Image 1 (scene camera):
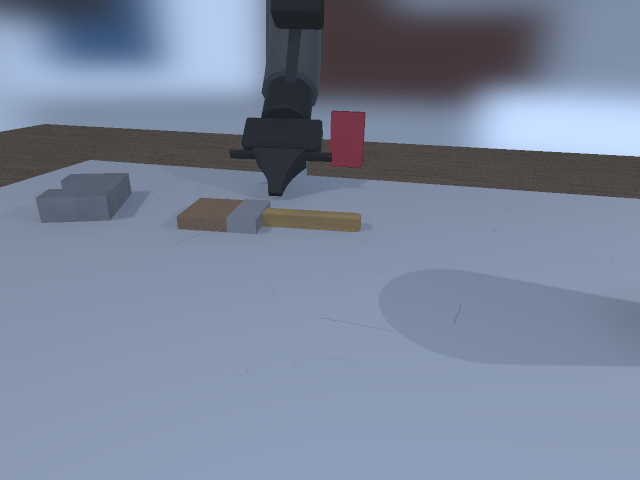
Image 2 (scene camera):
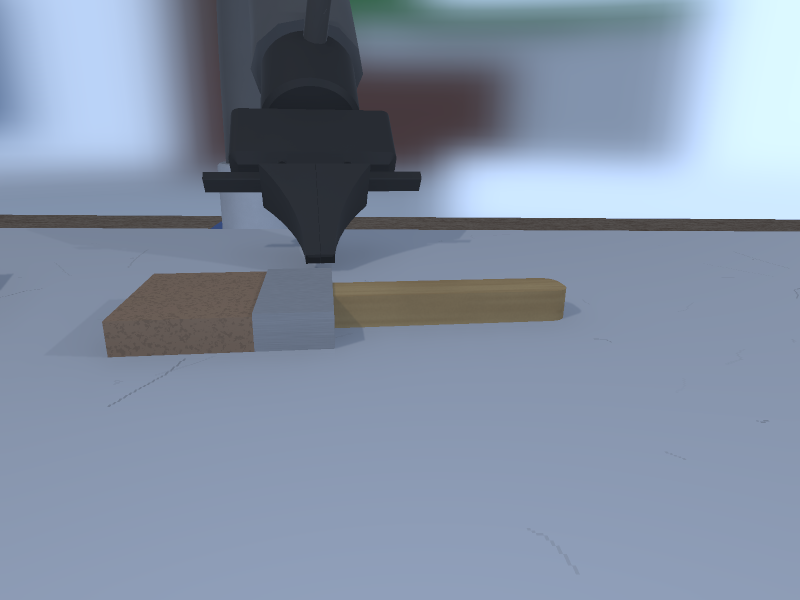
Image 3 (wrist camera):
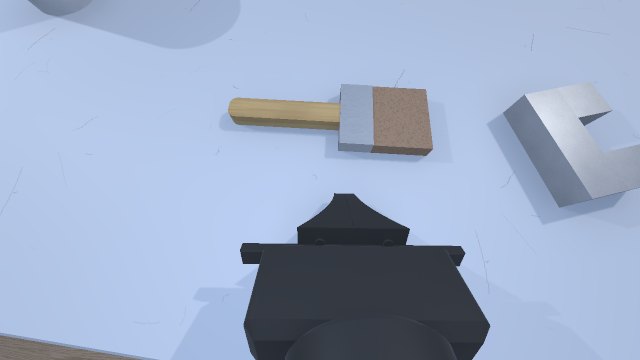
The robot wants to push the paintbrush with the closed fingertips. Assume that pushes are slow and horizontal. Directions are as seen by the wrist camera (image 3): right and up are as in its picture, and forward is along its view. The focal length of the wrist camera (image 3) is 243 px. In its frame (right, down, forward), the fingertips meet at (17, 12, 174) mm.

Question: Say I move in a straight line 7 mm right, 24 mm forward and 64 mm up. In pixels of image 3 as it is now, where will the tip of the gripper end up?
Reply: (348, 116)

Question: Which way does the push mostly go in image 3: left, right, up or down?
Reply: up

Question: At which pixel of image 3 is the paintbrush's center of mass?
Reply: (349, 117)

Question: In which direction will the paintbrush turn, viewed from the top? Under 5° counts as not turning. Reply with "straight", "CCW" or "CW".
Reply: straight

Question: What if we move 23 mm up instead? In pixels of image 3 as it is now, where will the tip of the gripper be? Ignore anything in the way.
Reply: (343, 164)
